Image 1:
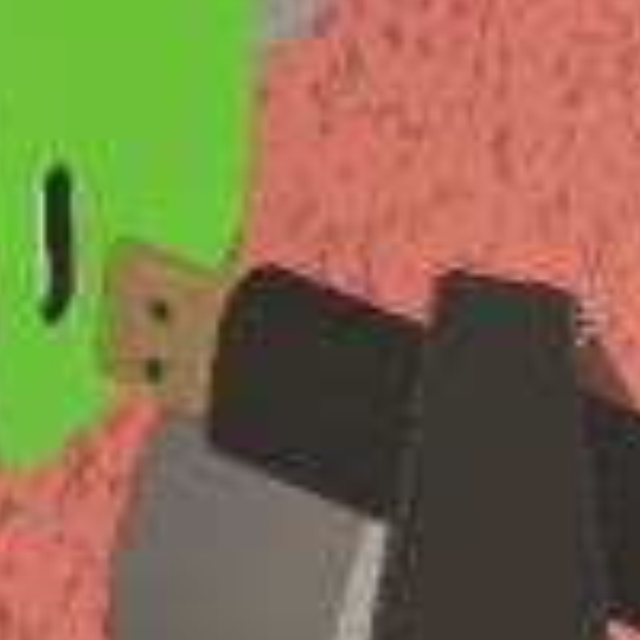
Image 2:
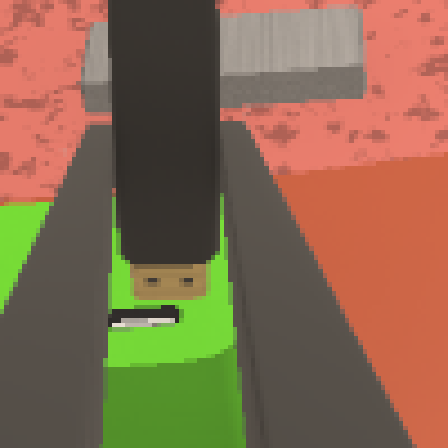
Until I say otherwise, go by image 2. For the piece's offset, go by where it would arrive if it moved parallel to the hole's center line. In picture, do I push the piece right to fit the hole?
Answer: No
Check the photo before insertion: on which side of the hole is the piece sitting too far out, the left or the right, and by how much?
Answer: The right, 3.5 mm
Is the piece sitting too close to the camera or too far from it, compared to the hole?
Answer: Too far
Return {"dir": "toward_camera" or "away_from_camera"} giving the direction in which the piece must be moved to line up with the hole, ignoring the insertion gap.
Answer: {"dir": "toward_camera"}
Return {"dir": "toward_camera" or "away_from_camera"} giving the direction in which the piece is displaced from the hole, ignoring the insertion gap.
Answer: {"dir": "away_from_camera"}
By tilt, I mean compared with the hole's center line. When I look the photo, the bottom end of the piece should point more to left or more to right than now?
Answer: right
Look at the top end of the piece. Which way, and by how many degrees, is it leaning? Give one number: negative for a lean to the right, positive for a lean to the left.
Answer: -6°
